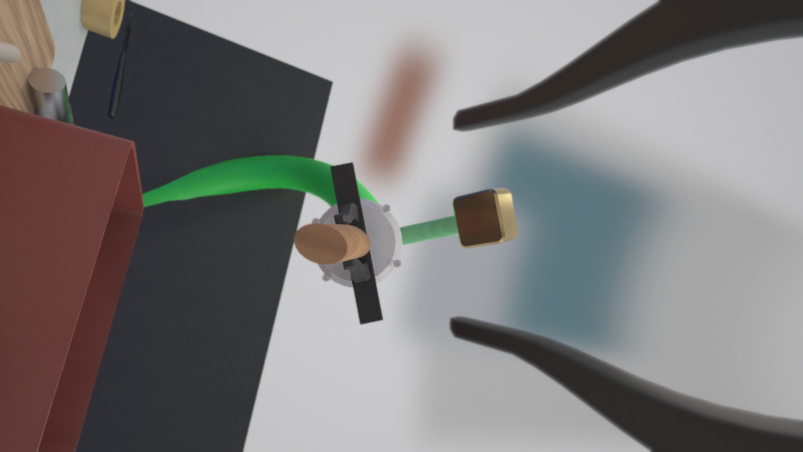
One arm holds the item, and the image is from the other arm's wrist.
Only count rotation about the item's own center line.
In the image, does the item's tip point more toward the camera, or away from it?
Toward
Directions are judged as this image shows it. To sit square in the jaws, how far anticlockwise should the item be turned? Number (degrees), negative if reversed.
27
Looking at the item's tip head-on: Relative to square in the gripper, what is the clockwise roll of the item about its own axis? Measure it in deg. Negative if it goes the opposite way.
27
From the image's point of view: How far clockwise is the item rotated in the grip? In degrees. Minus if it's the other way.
27
